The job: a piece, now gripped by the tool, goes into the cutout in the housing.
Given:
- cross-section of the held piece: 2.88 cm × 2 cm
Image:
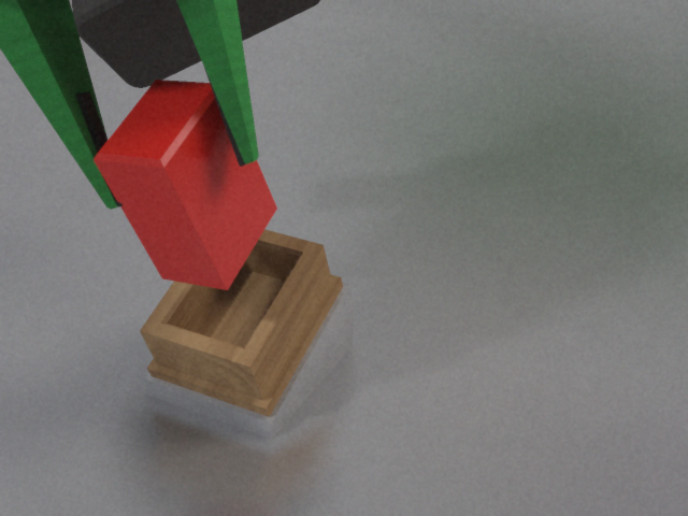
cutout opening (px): (233, 287)
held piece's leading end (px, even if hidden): (222, 246)
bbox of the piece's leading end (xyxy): [170, 207, 273, 289]
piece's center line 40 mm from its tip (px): (163, 129)
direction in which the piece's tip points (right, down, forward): [0.26, 0.67, 0.70]
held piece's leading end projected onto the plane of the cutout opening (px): (236, 286)
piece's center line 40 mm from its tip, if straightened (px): (181, 133)
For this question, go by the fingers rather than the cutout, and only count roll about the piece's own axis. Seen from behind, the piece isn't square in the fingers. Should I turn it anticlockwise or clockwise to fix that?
anticlockwise
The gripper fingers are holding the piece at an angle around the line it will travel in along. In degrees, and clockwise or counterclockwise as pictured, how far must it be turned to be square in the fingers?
30 degrees, counterclockwise
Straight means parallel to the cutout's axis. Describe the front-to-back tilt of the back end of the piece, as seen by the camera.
Leaning away from the camera
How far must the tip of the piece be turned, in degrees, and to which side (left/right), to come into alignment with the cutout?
5 degrees, left
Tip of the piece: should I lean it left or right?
Left.
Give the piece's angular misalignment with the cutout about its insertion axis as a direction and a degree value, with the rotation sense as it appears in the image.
anticlockwise 2 deg
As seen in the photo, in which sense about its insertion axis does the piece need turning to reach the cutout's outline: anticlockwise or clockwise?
clockwise
